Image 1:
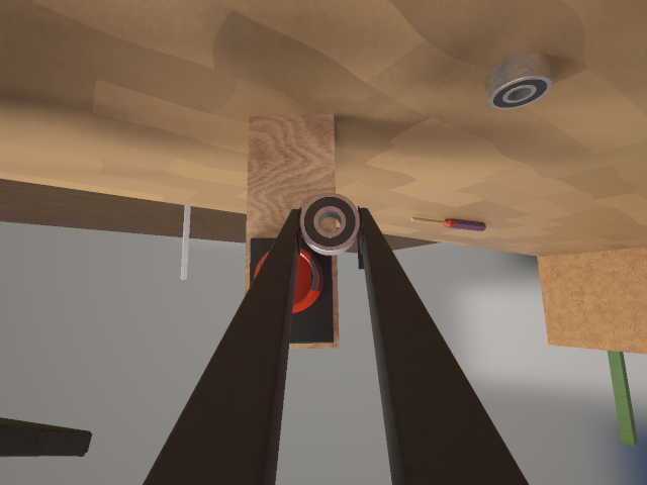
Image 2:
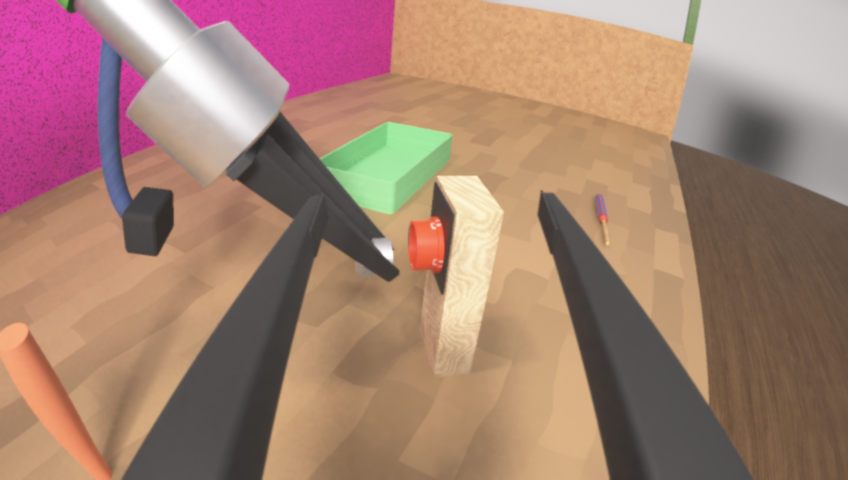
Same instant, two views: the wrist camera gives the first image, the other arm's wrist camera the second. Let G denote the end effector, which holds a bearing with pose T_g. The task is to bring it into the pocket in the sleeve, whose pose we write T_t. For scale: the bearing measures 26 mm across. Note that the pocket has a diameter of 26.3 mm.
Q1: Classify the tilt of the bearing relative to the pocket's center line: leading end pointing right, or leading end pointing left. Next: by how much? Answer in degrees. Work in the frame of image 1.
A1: 0 deg
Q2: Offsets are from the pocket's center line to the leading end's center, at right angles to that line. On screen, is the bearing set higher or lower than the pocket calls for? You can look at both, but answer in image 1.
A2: higher
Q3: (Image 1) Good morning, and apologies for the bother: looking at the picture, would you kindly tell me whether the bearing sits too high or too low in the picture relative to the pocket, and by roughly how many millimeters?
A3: Too high, by 22.5 mm
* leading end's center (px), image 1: [329, 227]
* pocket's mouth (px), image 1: [286, 277]
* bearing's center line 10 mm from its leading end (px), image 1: [329, 222]
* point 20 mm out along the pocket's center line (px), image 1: [279, 274]
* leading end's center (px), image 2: [390, 256]
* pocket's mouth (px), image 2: [412, 245]
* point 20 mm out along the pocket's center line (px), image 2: [380, 246]
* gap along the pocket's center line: 9.9 mm
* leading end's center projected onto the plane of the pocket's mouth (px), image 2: [404, 256]
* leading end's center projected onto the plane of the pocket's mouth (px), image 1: [330, 231]
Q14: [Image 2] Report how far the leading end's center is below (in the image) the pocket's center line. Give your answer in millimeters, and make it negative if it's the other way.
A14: +6.7
